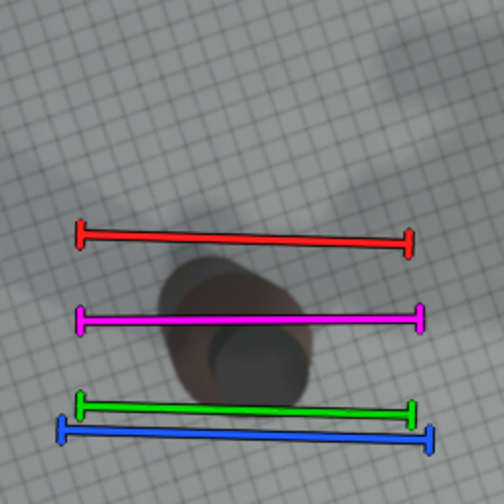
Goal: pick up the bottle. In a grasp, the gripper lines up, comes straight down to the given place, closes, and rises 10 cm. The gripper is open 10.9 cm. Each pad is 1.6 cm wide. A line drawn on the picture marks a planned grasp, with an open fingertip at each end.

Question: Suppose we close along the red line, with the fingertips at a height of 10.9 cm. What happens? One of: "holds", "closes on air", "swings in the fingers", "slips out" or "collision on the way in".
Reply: closes on air
